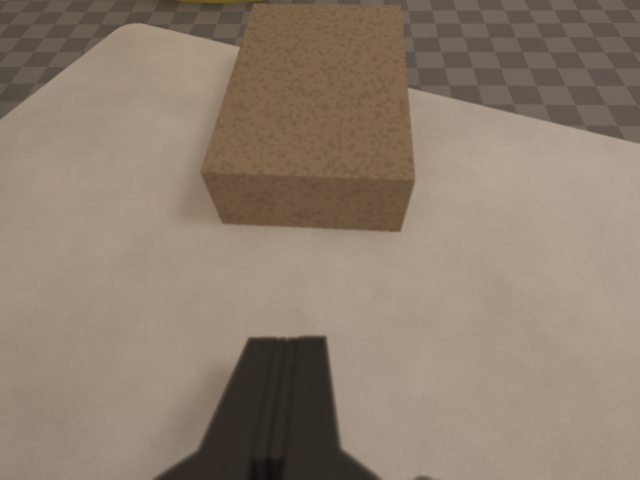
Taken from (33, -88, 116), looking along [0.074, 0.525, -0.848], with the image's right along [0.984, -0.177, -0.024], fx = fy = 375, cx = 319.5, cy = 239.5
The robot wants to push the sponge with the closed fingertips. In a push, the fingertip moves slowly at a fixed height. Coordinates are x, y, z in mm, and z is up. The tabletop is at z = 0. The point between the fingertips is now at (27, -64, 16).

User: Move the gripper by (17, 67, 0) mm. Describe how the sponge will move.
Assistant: It slides along with almost no turn.
